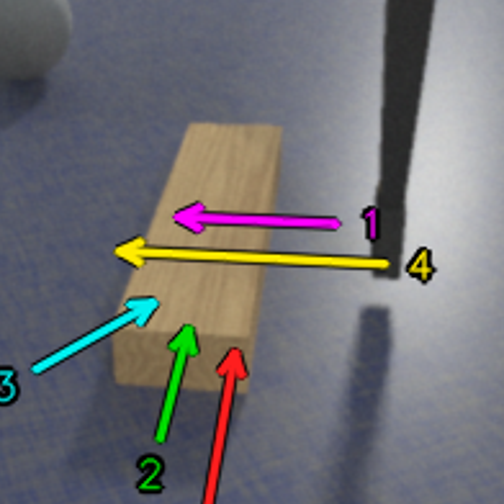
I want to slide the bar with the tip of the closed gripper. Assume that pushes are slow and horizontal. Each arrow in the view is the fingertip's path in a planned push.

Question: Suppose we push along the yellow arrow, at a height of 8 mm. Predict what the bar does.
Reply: It slides, and turns clockwise by about 35° (seen from above).
